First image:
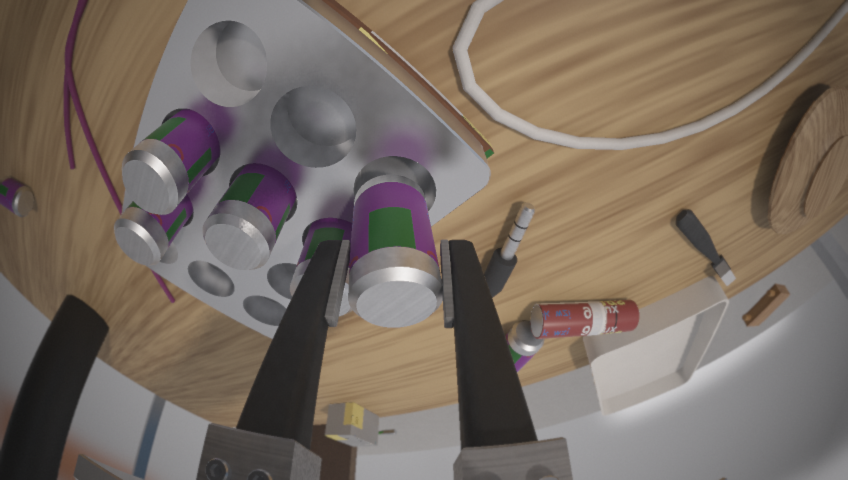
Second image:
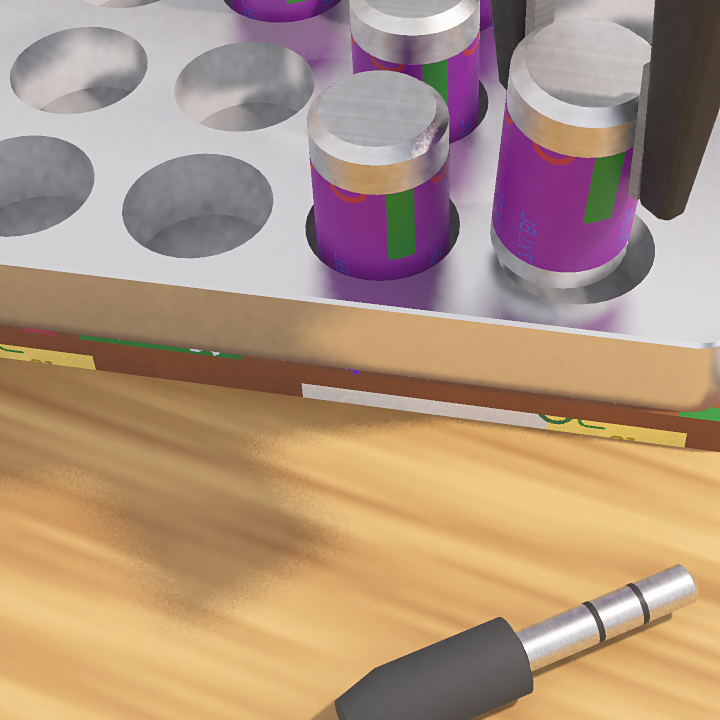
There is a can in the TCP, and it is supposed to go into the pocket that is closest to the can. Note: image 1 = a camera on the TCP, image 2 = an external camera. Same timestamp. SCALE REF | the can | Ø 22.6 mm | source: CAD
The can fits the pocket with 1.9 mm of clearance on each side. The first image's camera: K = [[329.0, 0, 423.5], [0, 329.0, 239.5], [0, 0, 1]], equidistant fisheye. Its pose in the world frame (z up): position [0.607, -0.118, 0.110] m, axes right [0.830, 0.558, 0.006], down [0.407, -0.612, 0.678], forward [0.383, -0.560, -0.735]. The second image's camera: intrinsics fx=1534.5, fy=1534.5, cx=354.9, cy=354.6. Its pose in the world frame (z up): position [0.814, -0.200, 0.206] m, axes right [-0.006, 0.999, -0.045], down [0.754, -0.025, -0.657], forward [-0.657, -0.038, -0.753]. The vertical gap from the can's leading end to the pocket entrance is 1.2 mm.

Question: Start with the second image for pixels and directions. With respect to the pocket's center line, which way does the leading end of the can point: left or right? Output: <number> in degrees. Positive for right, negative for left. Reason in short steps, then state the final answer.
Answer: Leading end at [557, 242]
30 mm back along its center line: [580, 113]
If it were straight, that would be at [568, 100]
The difference has a component of 13.3 px right
At about 6.7 px/mm, that's 13.3 / 6.7 = 2.0 mm
Its rear end leans asin(2.0 / 30) = 4° that way, so its leading end points left
So: -4
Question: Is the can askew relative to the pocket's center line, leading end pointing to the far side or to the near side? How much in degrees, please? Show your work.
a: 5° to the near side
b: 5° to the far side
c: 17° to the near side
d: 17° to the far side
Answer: Leading end at [557, 242]
30 mm back along its center line: [580, 113]
If it were straight, that would be at [568, 100]
The difference has a component of 11.1 px to the near side
At about 4.3 px/mm, that's 11.1 / 4.3 = 2.6 mm
Its rear end leans asin(2.6 / 30) = 5° that way, so its leading end points to the far side
So: b
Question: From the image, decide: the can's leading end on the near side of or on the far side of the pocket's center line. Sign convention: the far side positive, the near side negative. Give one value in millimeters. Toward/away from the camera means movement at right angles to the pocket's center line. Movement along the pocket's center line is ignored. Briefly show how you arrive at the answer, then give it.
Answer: The second image: leading end at [557, 242], pocket at [575, 246]
The first image: leading end at [389, 201], pocket at [394, 192]
Let g be the gap along the axis, d the offset away from the second image's camera, and s the offset to the right in the second image
s ≈ -3.0 mm
In the second image it looks 0.5 mm out along the axis: 0.71 g + 0.7 d + 0.01 s = 0.5
In the first image it looks 2.9 mm out along the axis: 0.57 g - 0.45 d - 0.68 s = 2.9
Solving: g = 1.2 mm, d = -0.4 mm
So: -0.4
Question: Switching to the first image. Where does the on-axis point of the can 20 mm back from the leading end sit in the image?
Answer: [392, 244]
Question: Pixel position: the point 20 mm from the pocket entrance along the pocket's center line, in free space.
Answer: [390, 234]
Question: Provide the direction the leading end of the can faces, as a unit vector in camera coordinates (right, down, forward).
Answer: [-0.11, -0.68, 0.72]
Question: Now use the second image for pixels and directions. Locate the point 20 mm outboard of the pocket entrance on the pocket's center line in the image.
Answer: [583, 155]
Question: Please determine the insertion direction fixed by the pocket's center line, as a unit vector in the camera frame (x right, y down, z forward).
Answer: [0.04, 0.66, 0.75]
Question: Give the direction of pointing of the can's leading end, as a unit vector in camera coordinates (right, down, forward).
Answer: [-0.01, 0.58, 0.81]
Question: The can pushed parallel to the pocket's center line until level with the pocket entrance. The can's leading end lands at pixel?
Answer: [556, 247]
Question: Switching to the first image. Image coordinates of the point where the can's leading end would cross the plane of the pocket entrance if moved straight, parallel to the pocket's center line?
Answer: [390, 199]
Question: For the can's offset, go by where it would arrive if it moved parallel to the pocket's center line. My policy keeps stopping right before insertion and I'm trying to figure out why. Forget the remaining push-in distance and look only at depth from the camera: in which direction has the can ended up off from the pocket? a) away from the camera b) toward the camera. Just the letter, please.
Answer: a
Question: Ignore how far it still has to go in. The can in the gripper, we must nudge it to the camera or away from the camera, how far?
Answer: To the camera, 2.8 mm.
